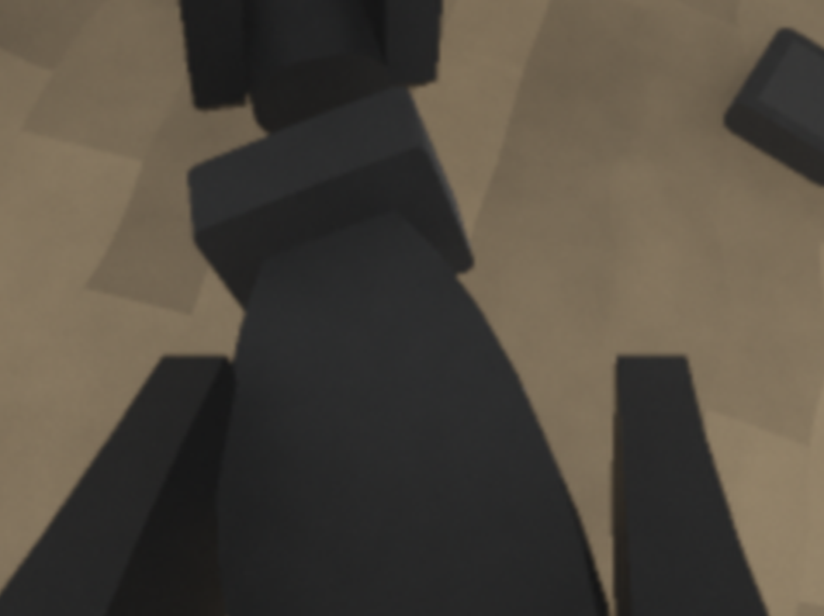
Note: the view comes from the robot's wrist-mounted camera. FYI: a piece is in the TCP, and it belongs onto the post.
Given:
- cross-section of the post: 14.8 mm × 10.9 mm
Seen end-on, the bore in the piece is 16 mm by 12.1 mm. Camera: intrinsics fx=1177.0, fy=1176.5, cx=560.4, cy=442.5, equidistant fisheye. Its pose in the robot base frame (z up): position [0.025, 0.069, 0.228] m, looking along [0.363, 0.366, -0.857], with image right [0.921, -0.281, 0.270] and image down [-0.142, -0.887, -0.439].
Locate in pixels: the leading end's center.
[326, 186]

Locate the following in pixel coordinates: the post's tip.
[321, 97]

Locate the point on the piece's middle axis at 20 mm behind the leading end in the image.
[358, 341]

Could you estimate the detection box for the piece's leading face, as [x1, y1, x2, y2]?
[181, 80, 459, 281]

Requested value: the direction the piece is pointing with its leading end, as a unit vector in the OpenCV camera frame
[-0.27, -0.82, 0.50]

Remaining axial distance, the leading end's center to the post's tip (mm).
10.1 mm

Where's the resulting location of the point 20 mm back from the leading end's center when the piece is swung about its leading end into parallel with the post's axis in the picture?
[370, 339]

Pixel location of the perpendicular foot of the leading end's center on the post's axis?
[340, 162]

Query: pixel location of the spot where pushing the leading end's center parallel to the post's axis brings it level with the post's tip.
[308, 121]

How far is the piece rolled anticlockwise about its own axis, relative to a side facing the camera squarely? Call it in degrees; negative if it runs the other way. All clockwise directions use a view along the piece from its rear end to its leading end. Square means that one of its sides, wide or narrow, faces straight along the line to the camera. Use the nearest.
12

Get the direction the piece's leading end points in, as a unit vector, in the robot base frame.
[0.05, 0.99, -0.14]

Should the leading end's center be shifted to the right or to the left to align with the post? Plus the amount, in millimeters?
2.1 mm right

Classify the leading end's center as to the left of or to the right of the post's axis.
left

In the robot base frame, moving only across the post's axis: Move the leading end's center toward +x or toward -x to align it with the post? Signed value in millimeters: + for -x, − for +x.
-1.2

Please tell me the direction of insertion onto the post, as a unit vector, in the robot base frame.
[0.00, 0.99, -0.14]

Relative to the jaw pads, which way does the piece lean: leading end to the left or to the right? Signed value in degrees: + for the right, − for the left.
-16

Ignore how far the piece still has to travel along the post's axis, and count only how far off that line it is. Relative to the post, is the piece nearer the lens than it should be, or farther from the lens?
Farther

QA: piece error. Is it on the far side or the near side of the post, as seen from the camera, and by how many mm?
Far side, 2.7 mm

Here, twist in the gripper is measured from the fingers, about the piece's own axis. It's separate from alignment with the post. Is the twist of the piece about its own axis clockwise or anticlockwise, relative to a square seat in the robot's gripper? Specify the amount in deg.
12° anticlockwise

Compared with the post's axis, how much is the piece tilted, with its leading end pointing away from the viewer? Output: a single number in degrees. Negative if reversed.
1

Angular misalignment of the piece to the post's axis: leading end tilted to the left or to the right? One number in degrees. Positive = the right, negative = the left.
3

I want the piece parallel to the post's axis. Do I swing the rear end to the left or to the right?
right

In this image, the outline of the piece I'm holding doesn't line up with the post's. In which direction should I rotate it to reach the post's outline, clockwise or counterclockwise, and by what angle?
Clockwise, 17°.

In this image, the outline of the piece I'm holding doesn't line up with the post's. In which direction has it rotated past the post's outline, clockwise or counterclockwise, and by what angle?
Counterclockwise, 17°.
